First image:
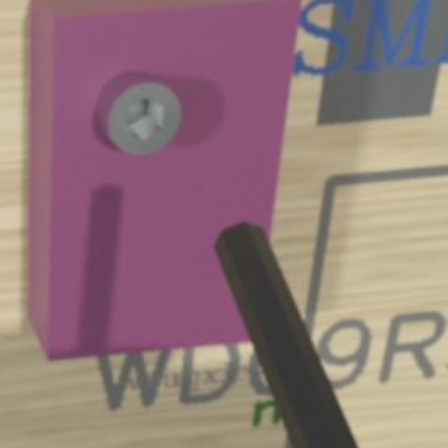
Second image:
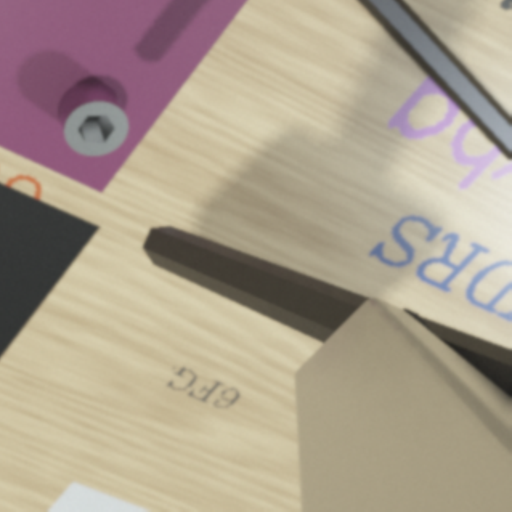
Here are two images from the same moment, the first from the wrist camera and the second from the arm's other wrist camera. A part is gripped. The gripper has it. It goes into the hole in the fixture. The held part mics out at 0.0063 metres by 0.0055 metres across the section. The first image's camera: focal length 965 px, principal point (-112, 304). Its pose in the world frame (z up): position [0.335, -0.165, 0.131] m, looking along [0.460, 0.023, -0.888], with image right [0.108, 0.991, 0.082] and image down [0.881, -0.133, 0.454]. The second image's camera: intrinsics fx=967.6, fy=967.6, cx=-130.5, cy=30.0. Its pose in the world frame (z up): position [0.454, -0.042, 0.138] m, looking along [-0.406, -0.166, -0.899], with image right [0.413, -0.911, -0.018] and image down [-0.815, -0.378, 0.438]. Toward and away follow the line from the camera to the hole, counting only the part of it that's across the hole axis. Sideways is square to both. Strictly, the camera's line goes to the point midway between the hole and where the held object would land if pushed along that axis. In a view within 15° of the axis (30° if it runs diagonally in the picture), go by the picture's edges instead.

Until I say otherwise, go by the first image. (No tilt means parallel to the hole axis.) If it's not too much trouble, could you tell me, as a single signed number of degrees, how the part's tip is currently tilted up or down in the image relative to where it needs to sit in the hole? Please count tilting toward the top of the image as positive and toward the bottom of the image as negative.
+29°
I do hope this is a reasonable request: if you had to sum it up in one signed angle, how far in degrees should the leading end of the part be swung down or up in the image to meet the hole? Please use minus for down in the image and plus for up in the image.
-29°
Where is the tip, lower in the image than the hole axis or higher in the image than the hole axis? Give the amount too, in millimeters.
lower, 4 mm
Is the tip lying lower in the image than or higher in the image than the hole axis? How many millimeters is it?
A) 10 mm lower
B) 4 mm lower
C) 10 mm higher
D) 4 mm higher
B
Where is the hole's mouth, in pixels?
(144, 119)
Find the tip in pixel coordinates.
(236, 234)
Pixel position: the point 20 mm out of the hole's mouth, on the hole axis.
(189, 159)
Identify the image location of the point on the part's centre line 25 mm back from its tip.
(309, 410)
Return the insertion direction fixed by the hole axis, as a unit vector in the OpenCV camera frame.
[-0.08, -0.45, 0.89]
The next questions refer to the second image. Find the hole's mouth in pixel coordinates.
(96, 129)
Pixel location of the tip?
(160, 244)
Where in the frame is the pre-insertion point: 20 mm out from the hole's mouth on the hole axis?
(119, 193)
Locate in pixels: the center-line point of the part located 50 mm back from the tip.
(407, 346)
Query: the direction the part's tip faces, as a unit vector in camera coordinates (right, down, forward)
[-0.18, 0.02, 0.98]
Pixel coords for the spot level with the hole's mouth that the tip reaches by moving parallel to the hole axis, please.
(108, 112)
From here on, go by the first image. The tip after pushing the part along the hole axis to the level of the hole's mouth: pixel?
(142, 143)
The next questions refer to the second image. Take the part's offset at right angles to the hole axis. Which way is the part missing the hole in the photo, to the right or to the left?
It's missing it to the right.
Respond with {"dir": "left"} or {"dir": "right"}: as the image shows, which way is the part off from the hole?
{"dir": "right"}
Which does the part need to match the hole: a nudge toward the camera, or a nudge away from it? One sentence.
It needs a nudge away from the camera.
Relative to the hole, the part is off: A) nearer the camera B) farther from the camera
A
